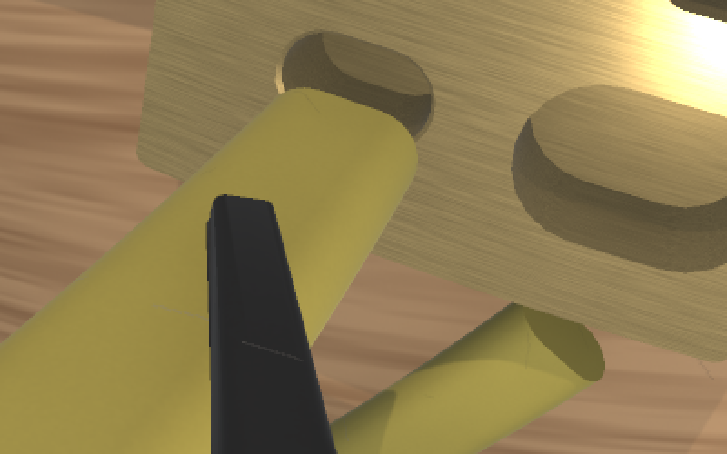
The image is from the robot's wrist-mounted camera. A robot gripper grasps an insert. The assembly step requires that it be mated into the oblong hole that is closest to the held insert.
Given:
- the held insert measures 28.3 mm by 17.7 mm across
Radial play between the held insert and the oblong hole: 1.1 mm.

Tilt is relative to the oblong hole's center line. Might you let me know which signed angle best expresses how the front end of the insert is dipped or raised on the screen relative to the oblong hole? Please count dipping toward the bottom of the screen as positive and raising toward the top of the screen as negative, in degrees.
+2°

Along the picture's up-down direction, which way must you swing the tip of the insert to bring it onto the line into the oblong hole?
Upward

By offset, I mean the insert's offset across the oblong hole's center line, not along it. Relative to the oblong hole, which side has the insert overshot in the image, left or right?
Right
